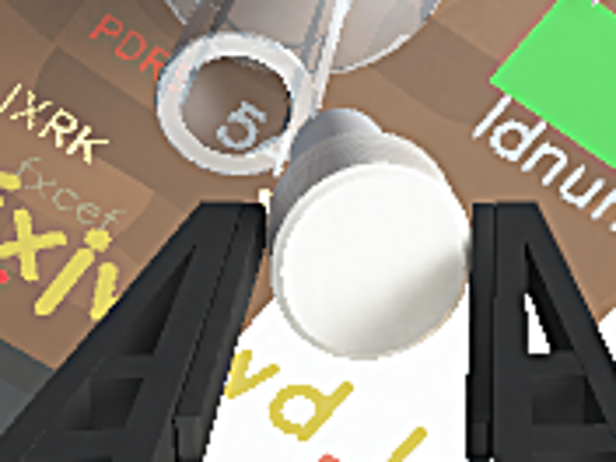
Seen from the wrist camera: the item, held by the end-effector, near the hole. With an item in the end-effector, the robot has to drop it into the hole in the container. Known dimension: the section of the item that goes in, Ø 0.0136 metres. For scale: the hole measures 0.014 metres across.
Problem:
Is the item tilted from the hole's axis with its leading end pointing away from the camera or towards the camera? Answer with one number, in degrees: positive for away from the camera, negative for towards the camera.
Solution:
16.6

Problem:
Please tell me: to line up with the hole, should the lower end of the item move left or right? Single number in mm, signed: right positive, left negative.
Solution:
-13.6

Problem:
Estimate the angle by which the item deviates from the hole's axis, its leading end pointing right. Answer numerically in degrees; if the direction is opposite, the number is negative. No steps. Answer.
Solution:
-7.3

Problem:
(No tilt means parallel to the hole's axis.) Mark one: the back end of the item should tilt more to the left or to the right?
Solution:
left

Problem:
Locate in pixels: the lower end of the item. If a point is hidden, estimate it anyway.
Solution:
(337, 156)

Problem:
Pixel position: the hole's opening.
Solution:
(235, 106)

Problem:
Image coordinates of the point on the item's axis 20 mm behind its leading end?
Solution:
(355, 208)

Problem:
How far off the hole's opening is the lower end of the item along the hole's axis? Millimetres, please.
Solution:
9.6 mm

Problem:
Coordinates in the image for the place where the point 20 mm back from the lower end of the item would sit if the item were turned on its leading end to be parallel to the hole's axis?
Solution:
(316, 252)

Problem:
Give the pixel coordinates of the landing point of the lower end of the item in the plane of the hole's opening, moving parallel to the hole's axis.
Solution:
(346, 117)
